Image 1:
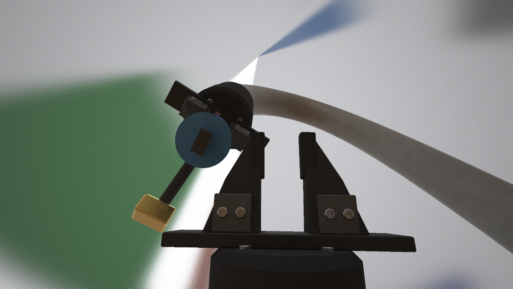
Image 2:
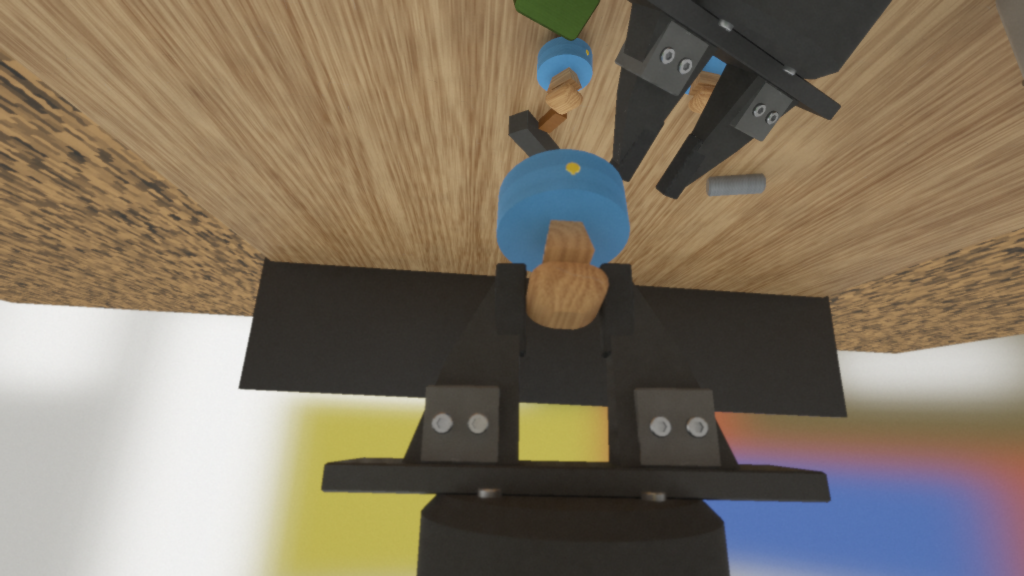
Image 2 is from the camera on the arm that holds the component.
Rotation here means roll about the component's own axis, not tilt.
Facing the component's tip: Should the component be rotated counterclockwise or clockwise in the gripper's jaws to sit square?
Clockwise
